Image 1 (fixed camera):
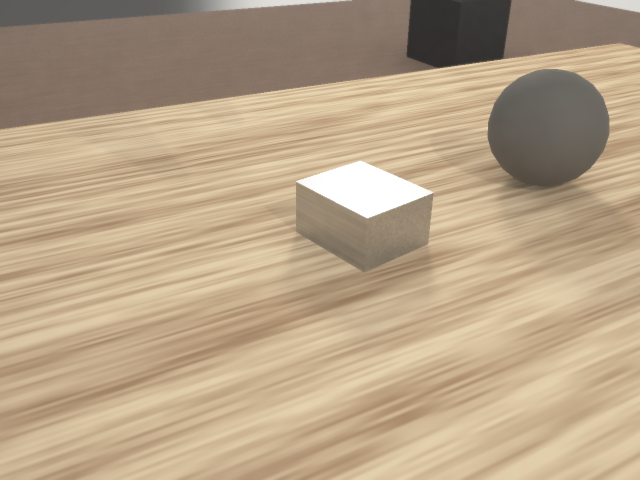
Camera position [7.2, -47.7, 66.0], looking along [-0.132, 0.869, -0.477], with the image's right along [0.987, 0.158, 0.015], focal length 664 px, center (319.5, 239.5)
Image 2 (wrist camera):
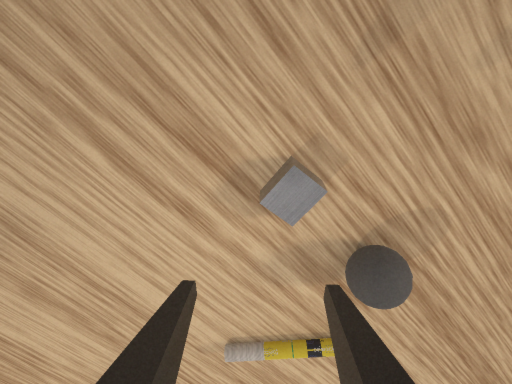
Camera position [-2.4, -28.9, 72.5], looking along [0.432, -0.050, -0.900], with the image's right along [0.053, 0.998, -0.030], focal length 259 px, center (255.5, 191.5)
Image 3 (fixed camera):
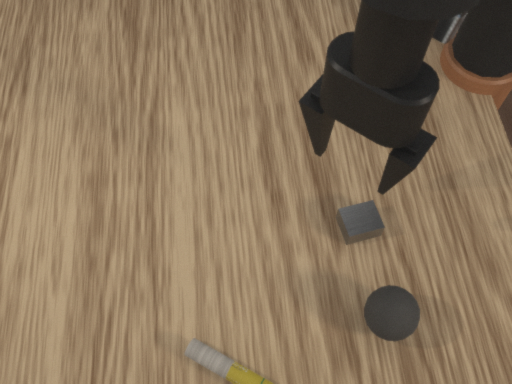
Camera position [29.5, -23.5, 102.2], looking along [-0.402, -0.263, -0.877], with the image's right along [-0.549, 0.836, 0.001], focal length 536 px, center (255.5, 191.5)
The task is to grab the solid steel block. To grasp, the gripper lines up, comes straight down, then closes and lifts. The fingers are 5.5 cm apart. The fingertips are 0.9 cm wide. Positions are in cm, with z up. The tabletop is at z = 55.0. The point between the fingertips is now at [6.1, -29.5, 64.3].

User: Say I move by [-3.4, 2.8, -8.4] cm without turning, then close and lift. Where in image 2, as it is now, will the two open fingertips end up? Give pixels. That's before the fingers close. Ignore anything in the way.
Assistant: [260, 151] and [344, 152]

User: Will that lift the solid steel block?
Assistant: No.

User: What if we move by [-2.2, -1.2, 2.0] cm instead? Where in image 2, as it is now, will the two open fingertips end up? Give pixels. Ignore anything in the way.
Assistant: [136, 284] and [305, 289]

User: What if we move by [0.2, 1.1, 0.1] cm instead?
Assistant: [222, 292] and [351, 296]
